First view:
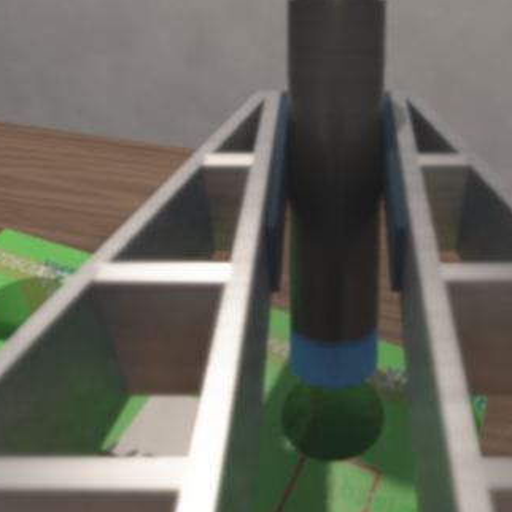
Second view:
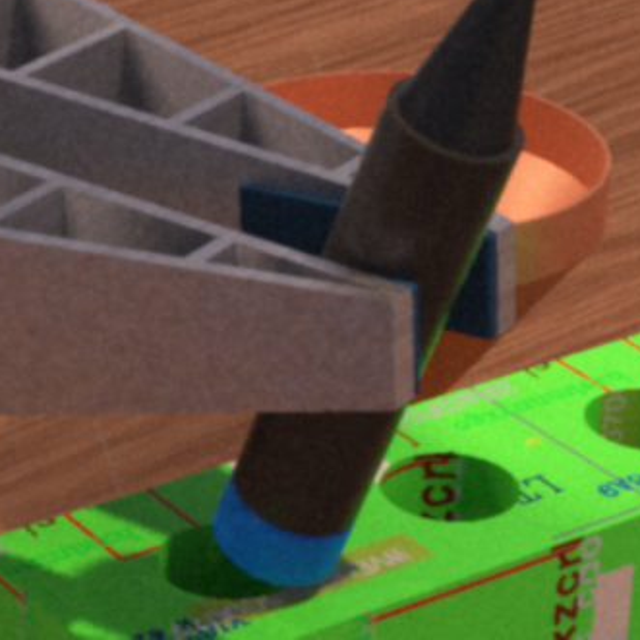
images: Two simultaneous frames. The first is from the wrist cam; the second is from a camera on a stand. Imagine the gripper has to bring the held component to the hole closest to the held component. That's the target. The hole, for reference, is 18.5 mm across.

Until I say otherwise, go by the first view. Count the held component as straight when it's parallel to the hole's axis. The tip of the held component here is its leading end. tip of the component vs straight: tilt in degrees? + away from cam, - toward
-20°

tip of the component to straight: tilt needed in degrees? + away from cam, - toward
+20°

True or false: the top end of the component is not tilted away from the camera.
False

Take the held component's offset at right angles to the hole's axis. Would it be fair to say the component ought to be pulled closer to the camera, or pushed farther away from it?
pulled

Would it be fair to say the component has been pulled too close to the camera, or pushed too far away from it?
pushed

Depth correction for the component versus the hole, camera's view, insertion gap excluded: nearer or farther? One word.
nearer
